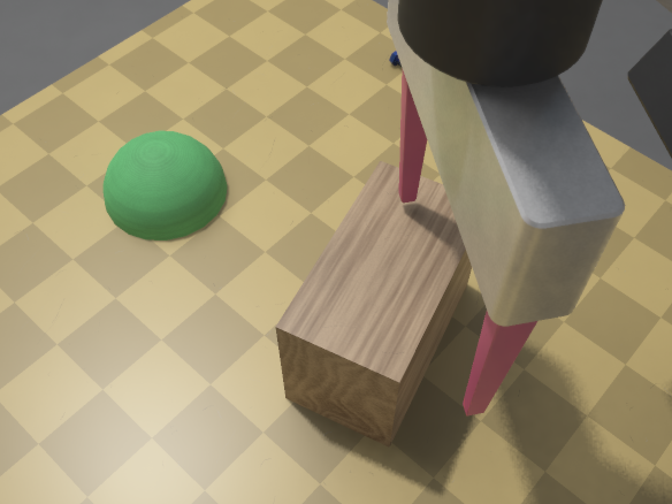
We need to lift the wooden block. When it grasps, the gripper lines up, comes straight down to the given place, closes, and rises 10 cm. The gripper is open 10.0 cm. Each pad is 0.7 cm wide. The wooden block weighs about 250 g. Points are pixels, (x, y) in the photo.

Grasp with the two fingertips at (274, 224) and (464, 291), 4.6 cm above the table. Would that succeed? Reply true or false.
true
